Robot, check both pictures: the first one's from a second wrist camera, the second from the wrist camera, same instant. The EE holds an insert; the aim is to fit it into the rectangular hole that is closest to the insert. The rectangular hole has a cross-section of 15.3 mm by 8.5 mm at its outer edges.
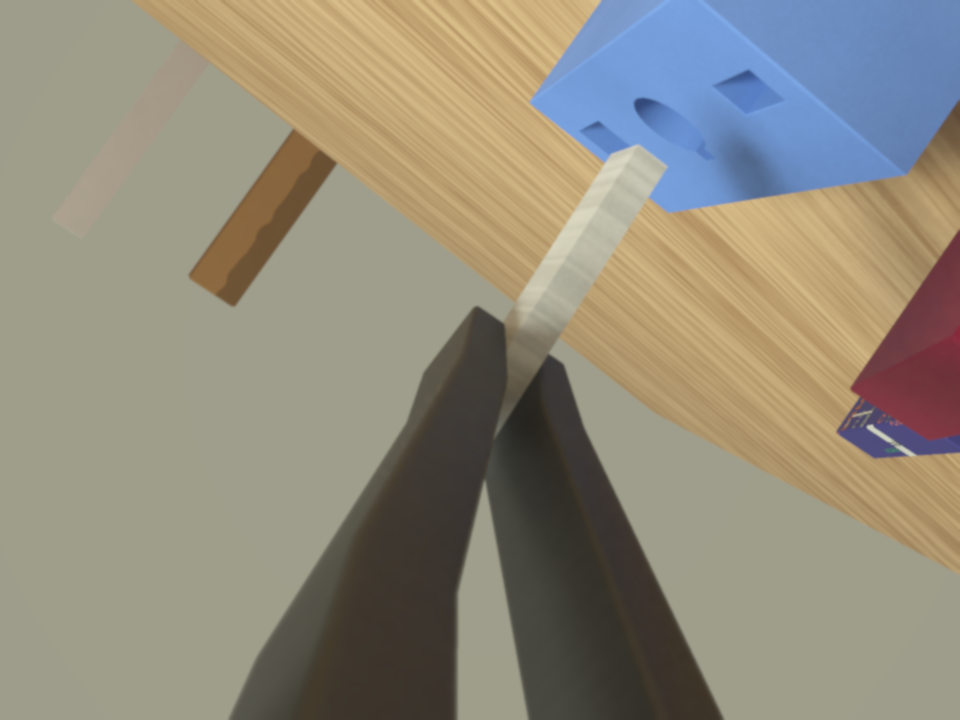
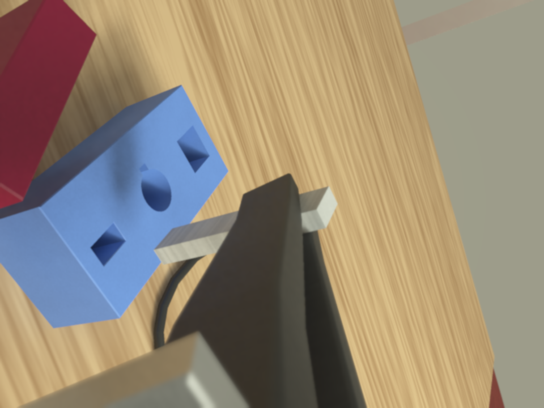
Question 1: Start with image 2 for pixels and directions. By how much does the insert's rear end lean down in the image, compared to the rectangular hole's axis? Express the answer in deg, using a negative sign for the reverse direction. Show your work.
Tip at (167, 246)
50 mm back along its center line: (284, 217)
If it were straight, that would be at (288, 219)
The difference has a component of 2.8 px up in the image
At about 3.19 px/mm, that's 2.8 / 3.19 = 0.9 mm
Its rear end leans asin(0.9 / 50) = 1° that way, so its tip points down in the image
So: -1
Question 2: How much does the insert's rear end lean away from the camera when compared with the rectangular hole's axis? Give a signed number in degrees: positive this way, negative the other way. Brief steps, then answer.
If it were straight, the insert would be seen about 50° from end-on
It's seen about 47° from end-on
Its rear end leans 50 - 47 = 3° toward the camera, so its tip points away from the camera
So: -3
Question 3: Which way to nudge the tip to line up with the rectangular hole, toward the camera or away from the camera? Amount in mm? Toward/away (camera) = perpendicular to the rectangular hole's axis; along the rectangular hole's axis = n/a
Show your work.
Image 2: tip at (167, 246), rectangular hole at (108, 243)
Image 1: tip at (638, 160), rectangular hole at (747, 94)
Let g be the gap along the axis, d the offset away from image 2's camera, and s the offset downward in image 2
s ≈ 5.7 mm
In image 2 it looks 19.4 mm out along the axis: 0.7 g + 0.72 d - 0.01 s = 19.4
In image 1 it looks -9.2 mm across the axis (right is positive): -0.69 d - 0.72 s = -9.2
Solving: g = 20.2 mm, d = 7.4 mm
So: toward, 7.4 mm
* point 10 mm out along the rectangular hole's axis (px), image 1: (715, 139)
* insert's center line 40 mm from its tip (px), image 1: (519, 346)
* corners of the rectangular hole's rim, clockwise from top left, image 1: (711, 87), (749, 70), (785, 101), (745, 115)
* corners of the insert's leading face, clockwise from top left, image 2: (172, 228), (181, 242), (163, 264), (153, 249)
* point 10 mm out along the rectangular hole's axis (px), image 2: (128, 238)
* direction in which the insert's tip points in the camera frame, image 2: [-0.83, 0.22, 0.52]
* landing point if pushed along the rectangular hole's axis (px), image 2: (126, 255)
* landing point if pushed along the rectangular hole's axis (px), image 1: (702, 68)
